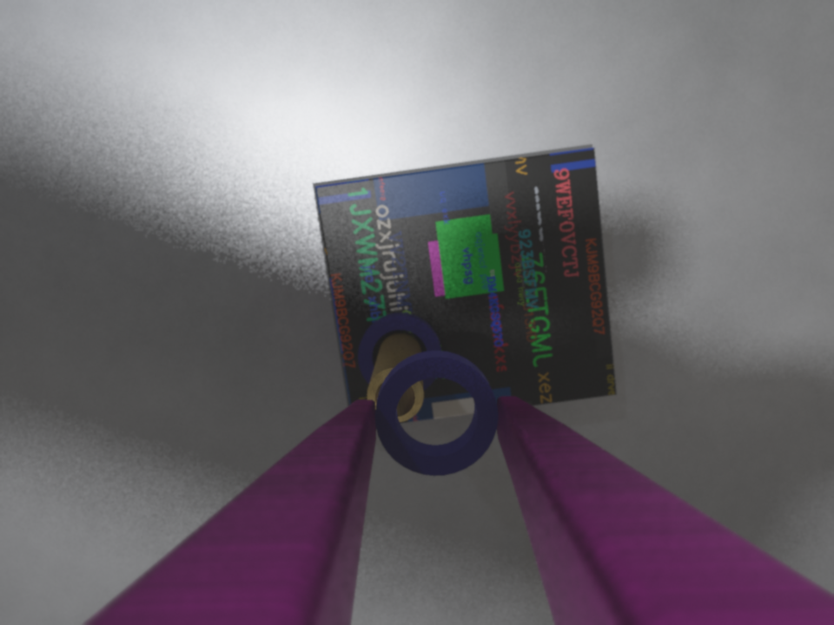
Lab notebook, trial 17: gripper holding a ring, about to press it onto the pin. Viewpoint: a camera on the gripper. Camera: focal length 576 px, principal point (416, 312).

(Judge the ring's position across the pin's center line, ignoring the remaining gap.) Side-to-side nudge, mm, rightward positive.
-9.2 mm
